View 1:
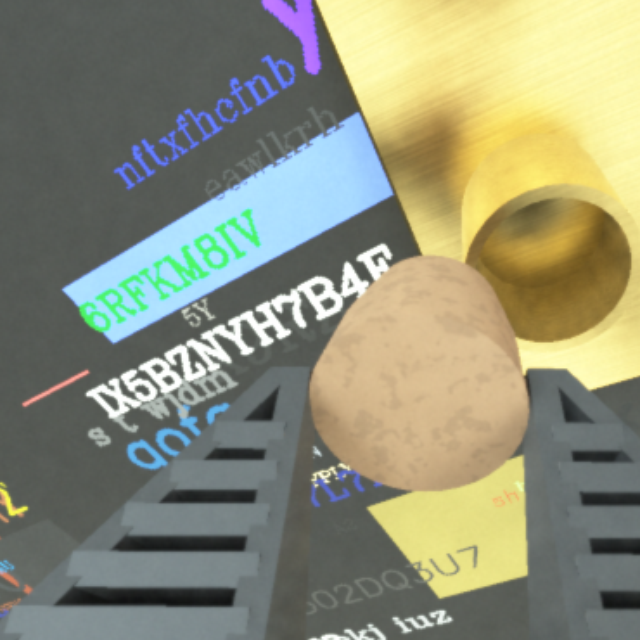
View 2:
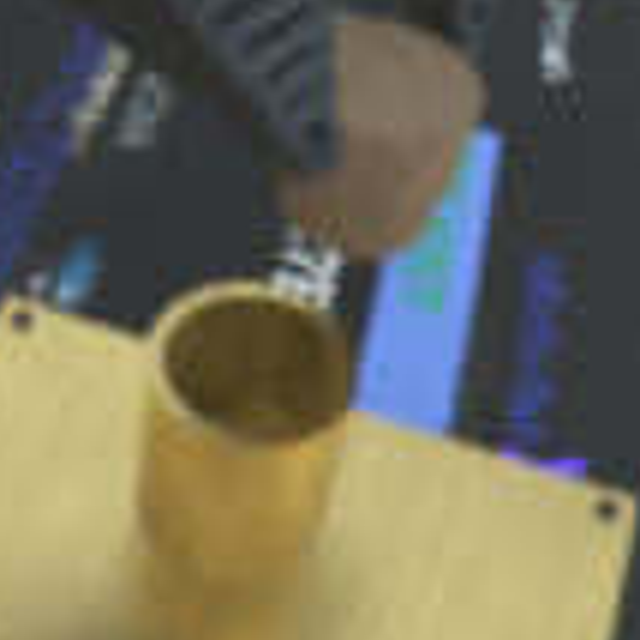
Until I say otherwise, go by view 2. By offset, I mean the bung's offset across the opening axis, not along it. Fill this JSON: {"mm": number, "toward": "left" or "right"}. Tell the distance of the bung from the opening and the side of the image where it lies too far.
{"mm": 9.7, "toward": "right"}
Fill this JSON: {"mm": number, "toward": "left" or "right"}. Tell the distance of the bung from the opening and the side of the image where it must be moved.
{"mm": 9.7, "toward": "left"}
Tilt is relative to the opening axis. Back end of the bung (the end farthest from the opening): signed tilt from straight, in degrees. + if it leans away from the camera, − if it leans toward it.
2°
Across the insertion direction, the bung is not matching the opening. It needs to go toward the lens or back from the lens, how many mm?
Toward the lens, 16.9 mm.
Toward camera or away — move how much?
16.9 mm toward the camera.
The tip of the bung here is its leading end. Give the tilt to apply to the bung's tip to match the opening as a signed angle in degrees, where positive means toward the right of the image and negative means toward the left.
+2°
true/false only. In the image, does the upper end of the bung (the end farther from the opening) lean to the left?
false
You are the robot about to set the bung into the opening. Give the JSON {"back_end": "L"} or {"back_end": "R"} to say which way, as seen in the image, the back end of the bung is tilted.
{"back_end": "R"}
